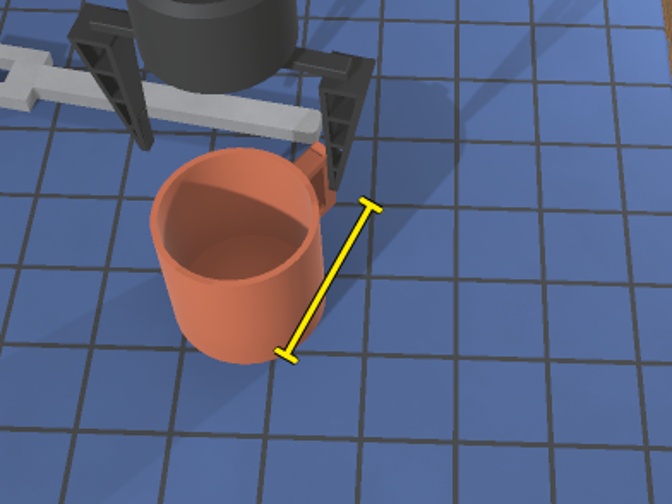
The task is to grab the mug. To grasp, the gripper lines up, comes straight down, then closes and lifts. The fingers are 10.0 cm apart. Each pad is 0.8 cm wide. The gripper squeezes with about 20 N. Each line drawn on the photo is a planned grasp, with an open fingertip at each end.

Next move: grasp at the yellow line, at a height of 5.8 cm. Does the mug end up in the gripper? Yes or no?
No
